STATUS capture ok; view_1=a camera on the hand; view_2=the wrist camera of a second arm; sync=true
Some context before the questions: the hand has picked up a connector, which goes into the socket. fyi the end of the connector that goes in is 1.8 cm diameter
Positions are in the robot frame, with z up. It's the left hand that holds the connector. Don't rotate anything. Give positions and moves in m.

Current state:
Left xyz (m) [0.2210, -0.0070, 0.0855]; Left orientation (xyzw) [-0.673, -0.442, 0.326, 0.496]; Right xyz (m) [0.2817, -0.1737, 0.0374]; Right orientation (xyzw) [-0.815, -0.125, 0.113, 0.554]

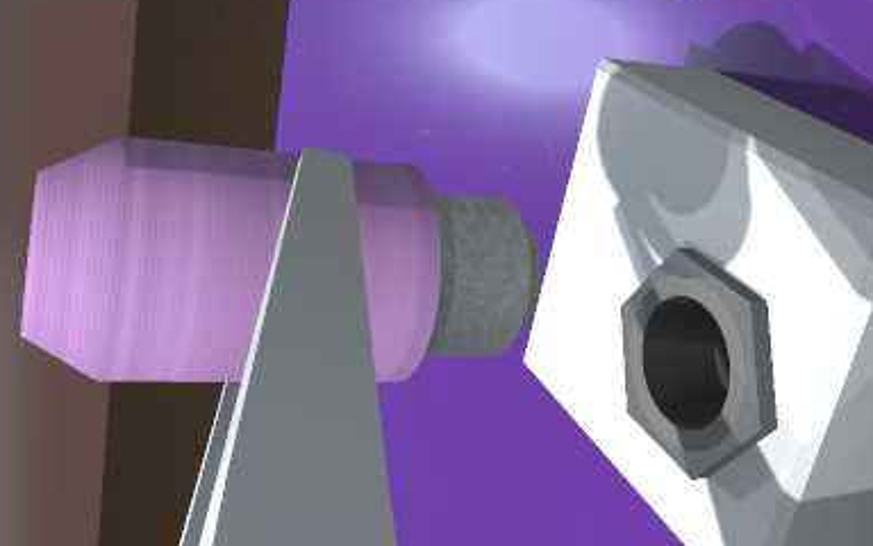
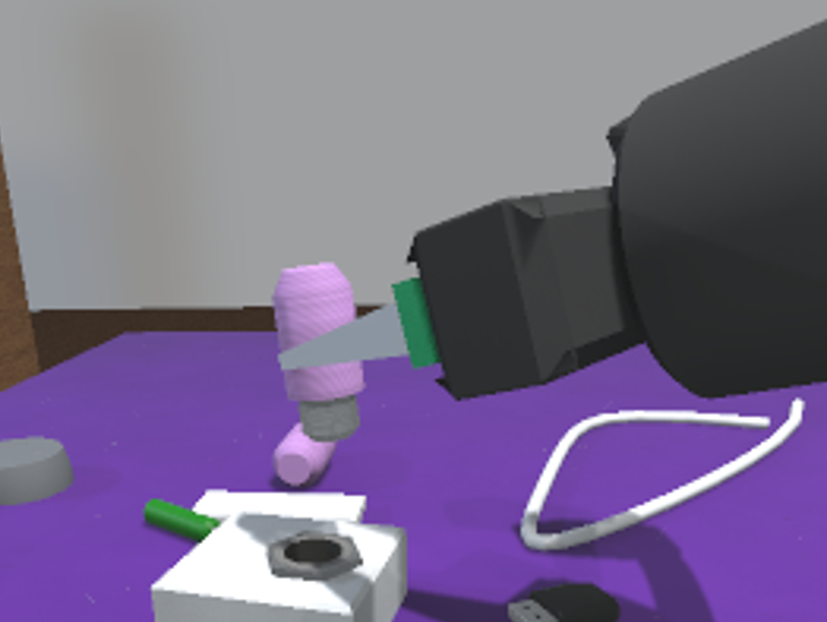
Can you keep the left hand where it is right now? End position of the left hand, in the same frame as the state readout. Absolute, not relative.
[0.2210, -0.0070, 0.0855]
